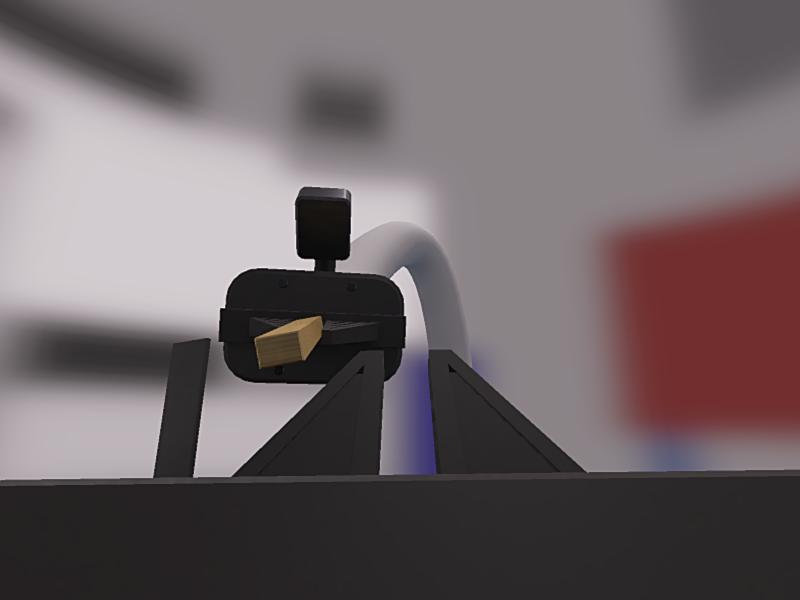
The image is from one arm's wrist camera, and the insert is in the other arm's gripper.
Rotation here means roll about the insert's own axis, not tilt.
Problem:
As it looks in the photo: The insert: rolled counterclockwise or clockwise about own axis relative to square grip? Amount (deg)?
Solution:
counterclockwise, 13°
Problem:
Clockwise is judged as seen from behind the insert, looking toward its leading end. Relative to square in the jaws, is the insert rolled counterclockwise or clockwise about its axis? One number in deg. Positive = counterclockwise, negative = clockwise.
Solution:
-13
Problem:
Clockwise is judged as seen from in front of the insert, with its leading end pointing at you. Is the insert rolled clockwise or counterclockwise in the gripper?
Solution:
counterclockwise
